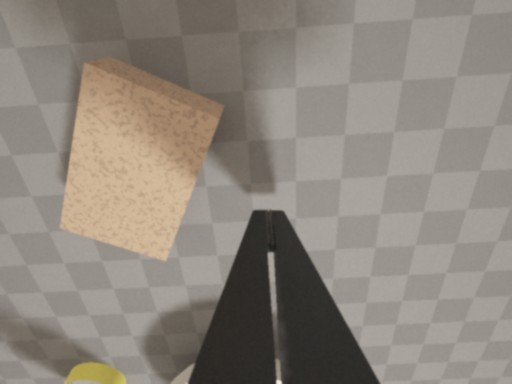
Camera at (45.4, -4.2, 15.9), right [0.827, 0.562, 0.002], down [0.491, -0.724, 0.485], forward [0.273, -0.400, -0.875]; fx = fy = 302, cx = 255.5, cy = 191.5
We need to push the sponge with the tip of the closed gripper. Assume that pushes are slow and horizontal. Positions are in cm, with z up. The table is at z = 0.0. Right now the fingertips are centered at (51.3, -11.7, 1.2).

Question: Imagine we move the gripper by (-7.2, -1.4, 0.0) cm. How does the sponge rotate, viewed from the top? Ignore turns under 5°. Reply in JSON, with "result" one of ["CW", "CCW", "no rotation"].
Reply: {"result": "no rotation"}

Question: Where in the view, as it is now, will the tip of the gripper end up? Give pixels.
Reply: (142, 167)

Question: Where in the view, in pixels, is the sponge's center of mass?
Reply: (140, 168)

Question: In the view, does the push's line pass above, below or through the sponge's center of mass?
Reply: Through it

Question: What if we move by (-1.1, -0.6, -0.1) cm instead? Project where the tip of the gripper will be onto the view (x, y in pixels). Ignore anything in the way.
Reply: (246, 210)

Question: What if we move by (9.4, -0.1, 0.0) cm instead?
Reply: (382, 281)

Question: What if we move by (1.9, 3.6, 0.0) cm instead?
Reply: (334, 183)

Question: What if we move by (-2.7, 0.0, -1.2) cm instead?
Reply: (230, 181)
